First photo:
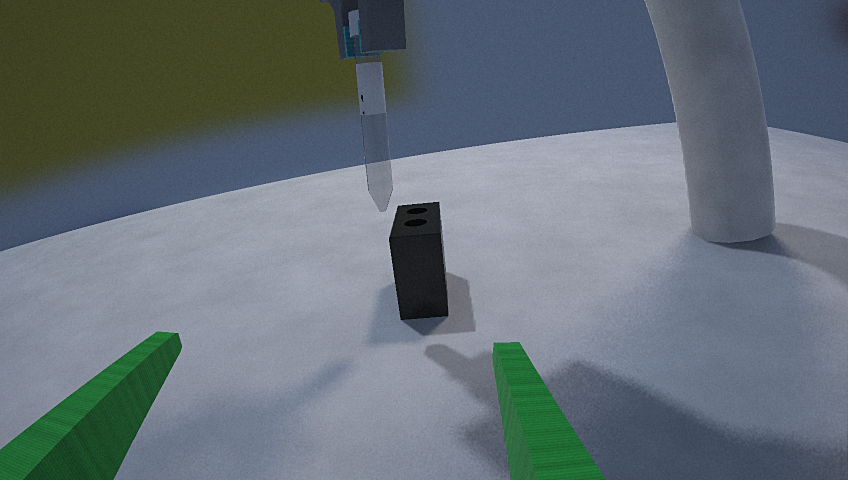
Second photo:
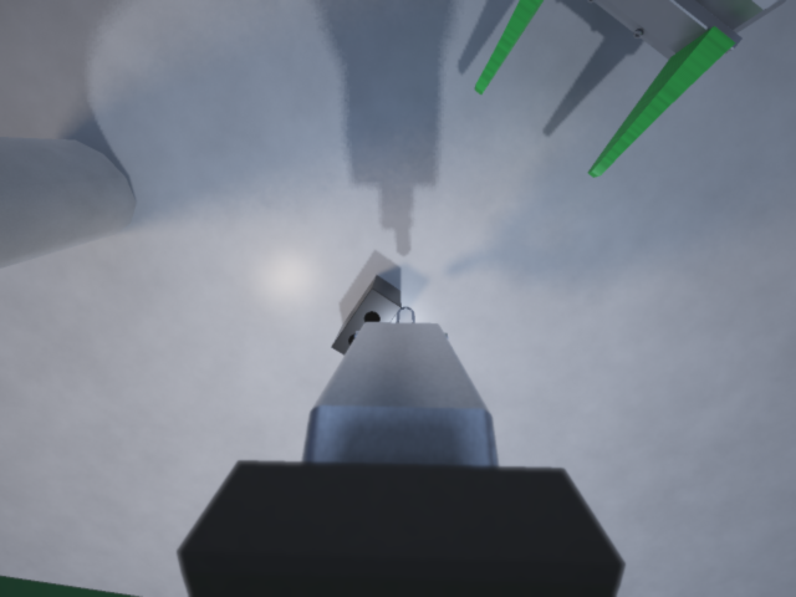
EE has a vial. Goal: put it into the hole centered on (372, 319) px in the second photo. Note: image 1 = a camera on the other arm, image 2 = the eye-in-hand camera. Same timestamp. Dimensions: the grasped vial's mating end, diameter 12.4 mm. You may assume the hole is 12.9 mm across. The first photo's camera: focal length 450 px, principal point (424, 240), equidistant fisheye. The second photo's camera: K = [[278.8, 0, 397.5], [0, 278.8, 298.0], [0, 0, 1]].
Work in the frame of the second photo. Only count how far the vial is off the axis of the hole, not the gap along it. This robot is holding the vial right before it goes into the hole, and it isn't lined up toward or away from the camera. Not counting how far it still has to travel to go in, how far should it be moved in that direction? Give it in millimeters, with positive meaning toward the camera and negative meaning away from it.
-15.0 mm
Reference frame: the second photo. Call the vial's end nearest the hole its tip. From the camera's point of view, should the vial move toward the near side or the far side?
Toward the far side.
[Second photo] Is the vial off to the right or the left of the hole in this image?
The right
